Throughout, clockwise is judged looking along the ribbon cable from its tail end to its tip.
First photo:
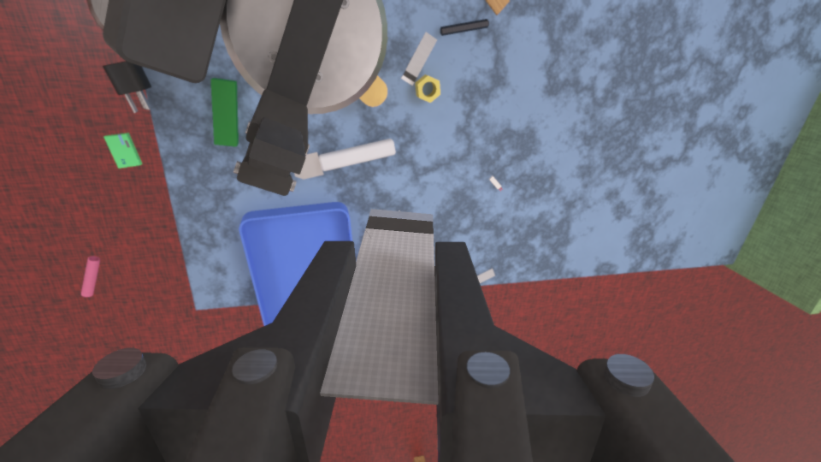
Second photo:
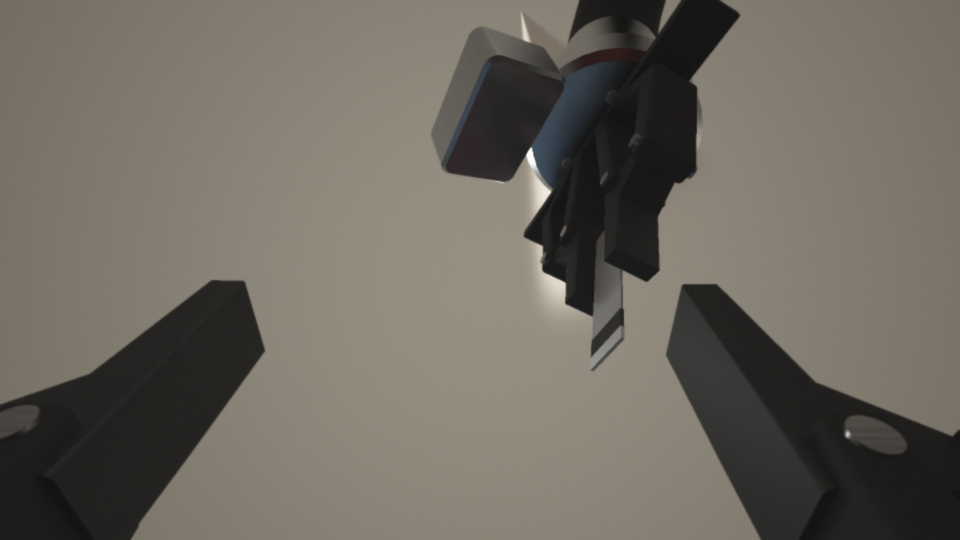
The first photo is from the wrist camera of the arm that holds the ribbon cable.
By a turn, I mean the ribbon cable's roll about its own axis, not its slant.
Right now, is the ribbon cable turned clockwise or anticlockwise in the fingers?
Clockwise

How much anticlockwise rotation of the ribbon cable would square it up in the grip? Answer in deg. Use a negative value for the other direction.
5
